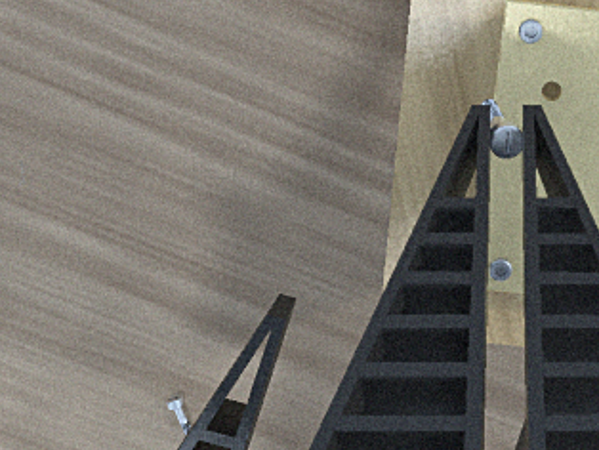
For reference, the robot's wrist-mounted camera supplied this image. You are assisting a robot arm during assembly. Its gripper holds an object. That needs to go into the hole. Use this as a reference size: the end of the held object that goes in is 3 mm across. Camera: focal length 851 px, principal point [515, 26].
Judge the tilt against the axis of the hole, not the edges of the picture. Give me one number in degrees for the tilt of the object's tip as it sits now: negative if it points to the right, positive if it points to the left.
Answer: +10°

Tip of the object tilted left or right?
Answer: Left

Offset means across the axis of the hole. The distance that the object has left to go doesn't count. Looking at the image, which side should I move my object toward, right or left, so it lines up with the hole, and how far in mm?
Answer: Right, 12 mm

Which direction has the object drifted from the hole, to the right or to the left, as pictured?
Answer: It has drifted to the left.

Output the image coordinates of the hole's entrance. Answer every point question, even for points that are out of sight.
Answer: [551, 91]

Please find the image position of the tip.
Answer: [488, 106]

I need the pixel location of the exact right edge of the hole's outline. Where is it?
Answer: [561, 90]

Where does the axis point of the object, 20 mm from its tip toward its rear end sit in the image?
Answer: [506, 141]

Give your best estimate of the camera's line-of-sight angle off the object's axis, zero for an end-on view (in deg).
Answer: 19°

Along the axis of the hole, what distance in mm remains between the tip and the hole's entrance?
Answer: 10 mm

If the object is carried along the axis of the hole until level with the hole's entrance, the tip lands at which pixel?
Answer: [490, 91]

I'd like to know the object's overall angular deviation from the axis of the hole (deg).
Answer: 10°
